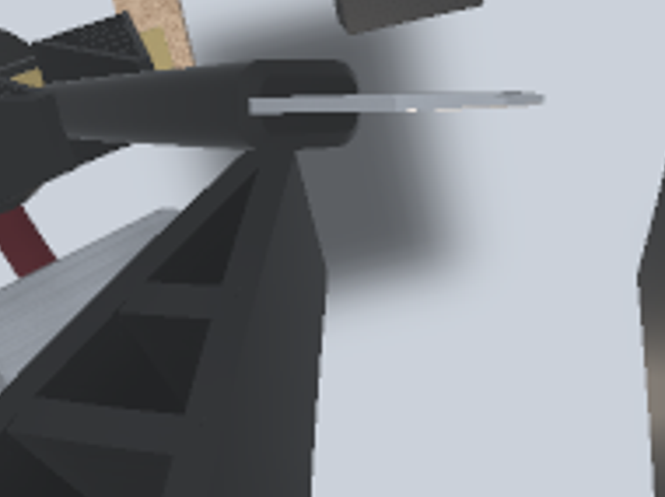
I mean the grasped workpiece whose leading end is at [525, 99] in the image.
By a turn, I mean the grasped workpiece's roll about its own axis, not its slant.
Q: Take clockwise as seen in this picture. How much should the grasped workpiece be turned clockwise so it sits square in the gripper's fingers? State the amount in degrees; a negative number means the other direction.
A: -18
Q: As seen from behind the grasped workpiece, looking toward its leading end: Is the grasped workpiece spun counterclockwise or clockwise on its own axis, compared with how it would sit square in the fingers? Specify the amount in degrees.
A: 18° counterclockwise
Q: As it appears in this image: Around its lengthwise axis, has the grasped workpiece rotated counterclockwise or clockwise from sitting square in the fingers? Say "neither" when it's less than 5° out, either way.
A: Clockwise
